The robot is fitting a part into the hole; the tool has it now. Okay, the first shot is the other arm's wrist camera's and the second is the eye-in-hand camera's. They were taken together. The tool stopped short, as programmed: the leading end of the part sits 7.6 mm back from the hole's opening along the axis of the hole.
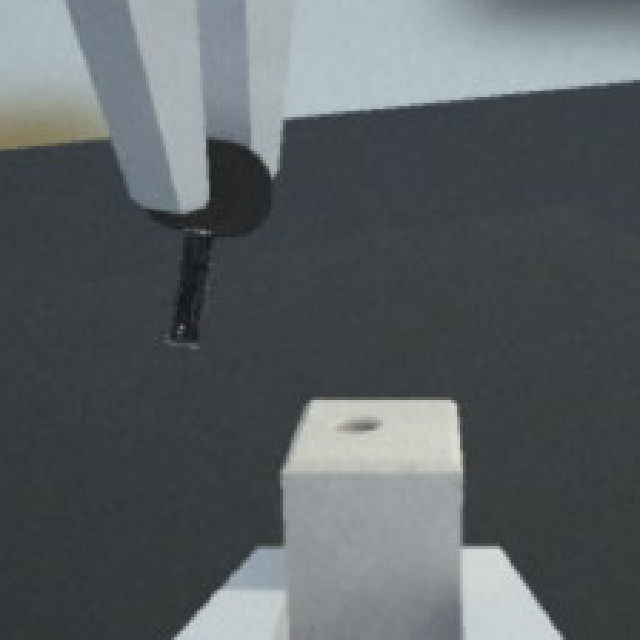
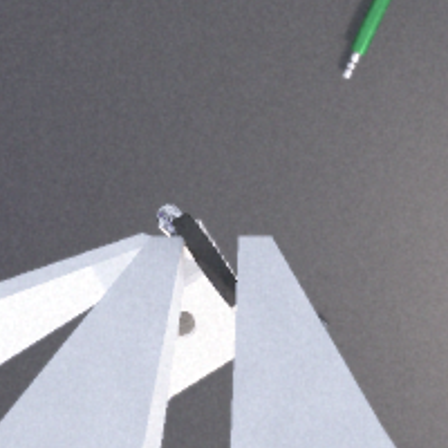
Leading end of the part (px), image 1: (183, 345)
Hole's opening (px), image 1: (356, 424)
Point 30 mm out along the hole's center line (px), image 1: (351, 191)
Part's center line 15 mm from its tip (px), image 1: (198, 237)
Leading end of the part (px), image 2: (167, 216)
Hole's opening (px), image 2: (181, 324)
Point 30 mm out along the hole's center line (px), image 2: (191, 407)
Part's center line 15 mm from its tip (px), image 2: (194, 244)
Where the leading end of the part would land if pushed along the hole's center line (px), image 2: (166, 203)
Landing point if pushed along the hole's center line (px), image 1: (186, 397)
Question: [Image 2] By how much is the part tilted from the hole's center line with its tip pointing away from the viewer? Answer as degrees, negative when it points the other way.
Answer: -2
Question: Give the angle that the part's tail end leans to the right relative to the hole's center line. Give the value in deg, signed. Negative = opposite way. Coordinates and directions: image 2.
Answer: +16
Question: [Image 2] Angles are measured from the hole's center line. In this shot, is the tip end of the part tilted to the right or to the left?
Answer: It's tilted to the left.
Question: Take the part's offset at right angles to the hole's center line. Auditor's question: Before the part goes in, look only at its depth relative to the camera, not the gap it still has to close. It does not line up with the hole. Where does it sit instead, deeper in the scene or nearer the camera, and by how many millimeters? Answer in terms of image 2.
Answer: Nearer the camera, 27.0 mm
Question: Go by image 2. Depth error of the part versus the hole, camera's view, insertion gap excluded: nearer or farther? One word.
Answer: nearer
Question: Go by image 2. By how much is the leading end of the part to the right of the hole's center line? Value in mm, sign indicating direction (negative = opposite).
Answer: -0.5
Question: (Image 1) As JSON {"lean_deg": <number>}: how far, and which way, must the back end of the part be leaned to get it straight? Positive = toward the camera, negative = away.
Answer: {"lean_deg": 12}
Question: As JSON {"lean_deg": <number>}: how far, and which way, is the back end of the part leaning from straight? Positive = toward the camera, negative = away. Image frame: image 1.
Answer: {"lean_deg": -12}
